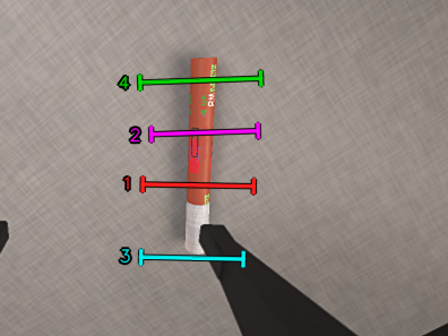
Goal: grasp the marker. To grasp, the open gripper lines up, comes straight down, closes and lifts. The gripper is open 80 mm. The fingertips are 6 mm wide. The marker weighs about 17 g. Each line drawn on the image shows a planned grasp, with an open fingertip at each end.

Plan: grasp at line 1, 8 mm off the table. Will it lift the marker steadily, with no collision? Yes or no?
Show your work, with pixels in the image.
Open fingertips: [142, 184] and [253, 186]
Way in: clear.
The fingers overlap it by 8 mm from their tips.
Width at the pads: 16 mm
Once gripped, the pads press on it about 5° from head-on.
Weight: about 17 g
Center of mass: [199, 162], 18 mm horizontally from the middle of where it's gripped
The pads can hold that.
Answer: Yes
